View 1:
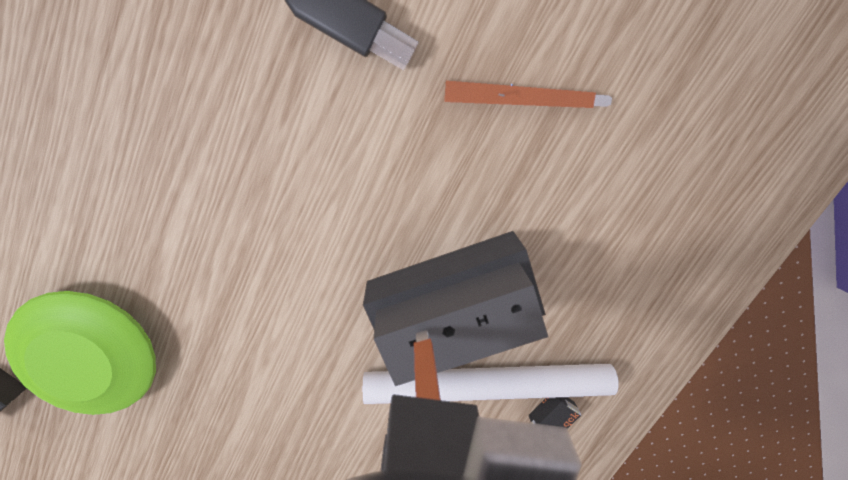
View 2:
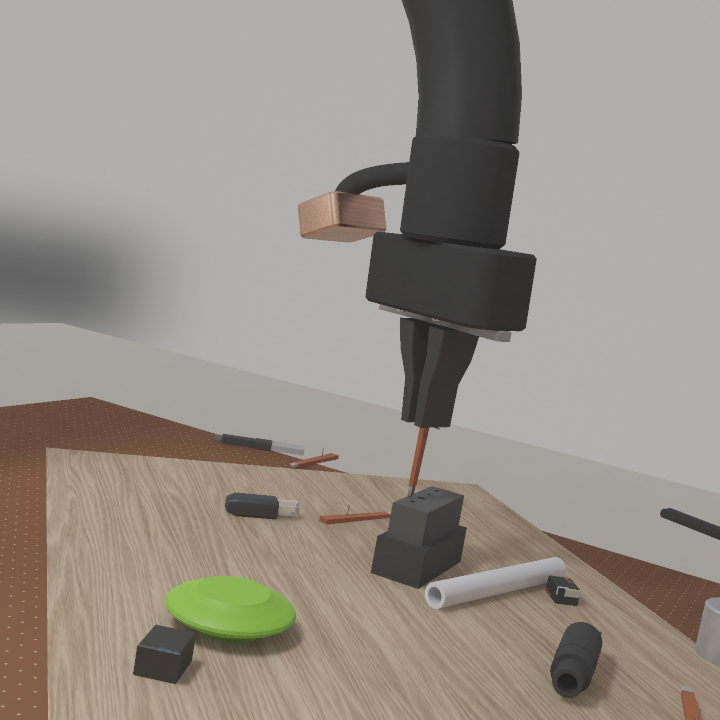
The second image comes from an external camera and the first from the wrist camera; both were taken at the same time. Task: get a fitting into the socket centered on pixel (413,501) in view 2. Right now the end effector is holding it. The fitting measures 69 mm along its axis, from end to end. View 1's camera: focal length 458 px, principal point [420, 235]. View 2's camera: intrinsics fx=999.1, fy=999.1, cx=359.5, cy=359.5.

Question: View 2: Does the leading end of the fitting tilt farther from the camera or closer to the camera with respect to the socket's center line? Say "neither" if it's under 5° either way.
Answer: neither

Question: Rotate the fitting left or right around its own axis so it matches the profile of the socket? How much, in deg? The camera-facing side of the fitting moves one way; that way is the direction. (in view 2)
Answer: right, 3°

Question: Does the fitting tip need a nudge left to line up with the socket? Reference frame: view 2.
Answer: no

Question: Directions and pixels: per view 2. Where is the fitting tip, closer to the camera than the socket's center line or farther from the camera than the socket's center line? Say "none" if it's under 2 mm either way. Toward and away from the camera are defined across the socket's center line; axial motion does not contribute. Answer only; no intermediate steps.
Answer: farther

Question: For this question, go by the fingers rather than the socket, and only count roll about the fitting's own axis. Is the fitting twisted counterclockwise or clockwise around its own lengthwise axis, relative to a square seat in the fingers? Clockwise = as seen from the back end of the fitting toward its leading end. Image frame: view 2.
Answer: counterclockwise
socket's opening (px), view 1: [415, 342]
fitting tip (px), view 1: [422, 332]
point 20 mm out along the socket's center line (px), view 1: [417, 375]
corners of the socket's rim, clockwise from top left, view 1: [408, 341], [420, 337], [422, 343], [410, 347]
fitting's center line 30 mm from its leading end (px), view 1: [427, 385]
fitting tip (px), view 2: [410, 496]
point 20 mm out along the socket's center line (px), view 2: [418, 470]
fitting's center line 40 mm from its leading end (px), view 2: [423, 435]
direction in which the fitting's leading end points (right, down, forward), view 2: [-0.19, 0.97, 0.15]
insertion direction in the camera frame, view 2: [-0.17, 0.98, 0.13]
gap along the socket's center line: 1.2 mm
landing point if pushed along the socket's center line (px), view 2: [409, 498]
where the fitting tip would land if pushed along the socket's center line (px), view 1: [422, 330]
